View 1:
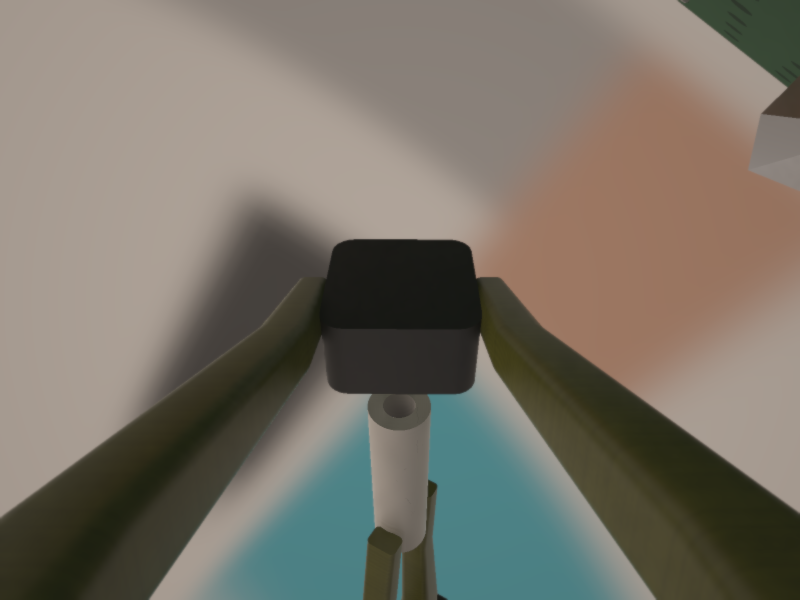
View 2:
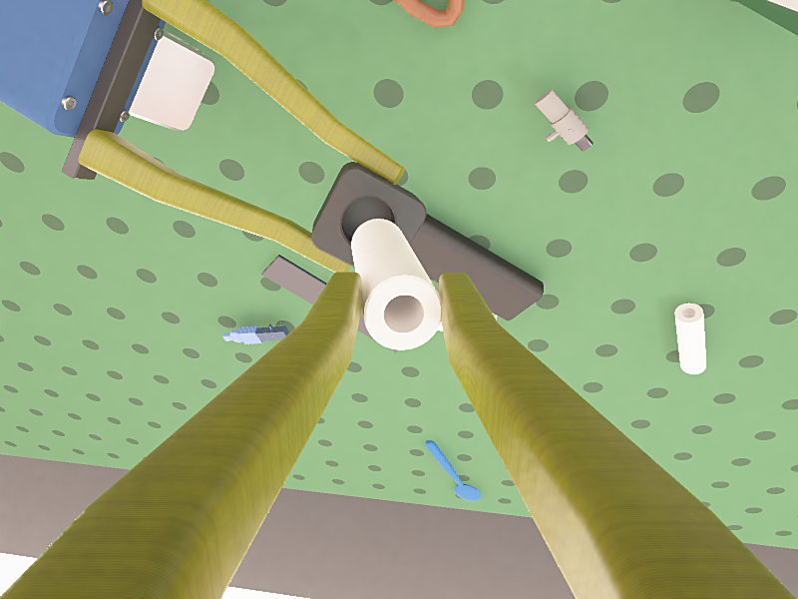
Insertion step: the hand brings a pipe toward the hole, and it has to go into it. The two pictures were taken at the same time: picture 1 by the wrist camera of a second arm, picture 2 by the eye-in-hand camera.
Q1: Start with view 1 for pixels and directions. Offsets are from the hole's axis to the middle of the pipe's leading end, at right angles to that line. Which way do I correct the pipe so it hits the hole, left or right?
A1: right
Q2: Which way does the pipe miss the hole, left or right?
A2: left
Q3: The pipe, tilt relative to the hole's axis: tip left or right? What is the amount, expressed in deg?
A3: Left, 0.1°
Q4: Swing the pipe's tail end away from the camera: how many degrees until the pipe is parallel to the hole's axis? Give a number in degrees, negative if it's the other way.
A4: -0.1
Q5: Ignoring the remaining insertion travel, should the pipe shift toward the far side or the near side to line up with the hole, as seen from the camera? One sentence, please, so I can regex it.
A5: It should shift toward the near side.
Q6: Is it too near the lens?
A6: No
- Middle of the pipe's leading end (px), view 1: (399, 405)
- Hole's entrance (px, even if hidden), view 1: (403, 345)
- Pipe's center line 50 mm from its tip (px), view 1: (400, 516)
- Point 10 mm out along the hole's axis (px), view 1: (403, 377)
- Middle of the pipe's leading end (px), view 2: (378, 245)
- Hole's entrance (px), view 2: (368, 224)
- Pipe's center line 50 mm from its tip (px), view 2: (399, 302)
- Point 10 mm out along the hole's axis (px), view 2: (371, 230)
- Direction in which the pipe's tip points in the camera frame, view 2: [-0.12, -0.33, 0.94]
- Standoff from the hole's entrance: 21.7 mm
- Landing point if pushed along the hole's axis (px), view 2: (372, 229)
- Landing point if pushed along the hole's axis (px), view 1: (398, 339)
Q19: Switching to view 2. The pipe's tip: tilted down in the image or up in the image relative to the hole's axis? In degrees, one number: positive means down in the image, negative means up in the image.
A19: 0.0
